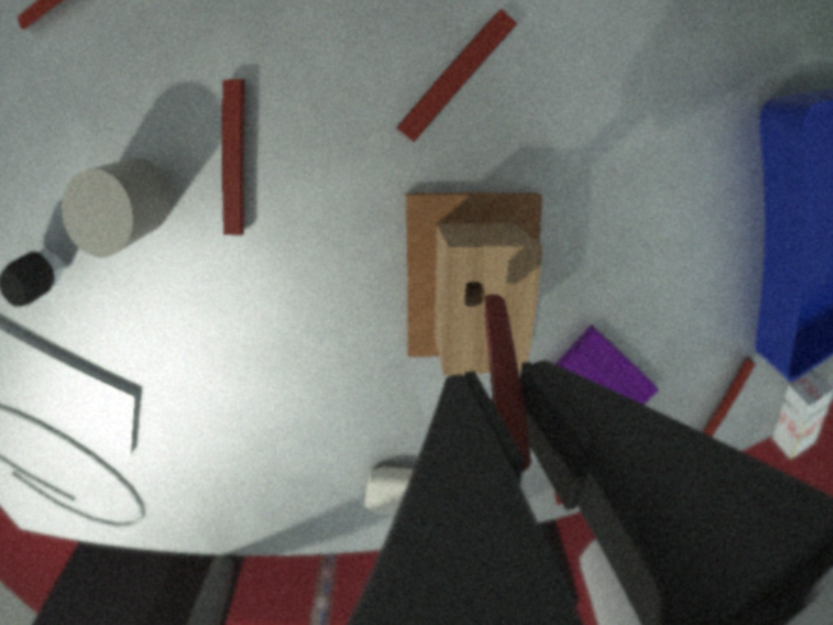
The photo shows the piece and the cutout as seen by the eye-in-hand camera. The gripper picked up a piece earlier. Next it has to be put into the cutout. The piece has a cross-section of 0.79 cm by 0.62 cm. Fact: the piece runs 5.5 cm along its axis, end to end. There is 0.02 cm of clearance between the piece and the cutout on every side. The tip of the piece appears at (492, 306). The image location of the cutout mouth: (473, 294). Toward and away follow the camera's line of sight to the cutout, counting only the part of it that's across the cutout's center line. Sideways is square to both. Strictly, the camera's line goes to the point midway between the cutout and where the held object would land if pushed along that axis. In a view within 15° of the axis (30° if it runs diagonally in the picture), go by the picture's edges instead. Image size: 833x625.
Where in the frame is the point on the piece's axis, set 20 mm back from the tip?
(498, 347)
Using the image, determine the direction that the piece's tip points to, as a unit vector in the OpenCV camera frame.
[0.23, -0.48, 0.84]
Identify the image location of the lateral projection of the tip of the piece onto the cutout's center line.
(479, 307)
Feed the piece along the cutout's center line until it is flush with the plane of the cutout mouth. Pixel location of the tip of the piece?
(485, 293)
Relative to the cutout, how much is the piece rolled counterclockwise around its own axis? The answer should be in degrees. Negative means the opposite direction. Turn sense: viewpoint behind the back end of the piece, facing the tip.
3
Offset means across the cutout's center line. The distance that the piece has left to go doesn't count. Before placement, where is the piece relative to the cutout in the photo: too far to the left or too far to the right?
It's too far to the right.
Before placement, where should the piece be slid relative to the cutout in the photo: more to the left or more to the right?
It should be slid more to the left.
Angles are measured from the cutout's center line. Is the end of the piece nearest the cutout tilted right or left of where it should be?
right
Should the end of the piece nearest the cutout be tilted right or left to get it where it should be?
left
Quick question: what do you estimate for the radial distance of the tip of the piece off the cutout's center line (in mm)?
3.8
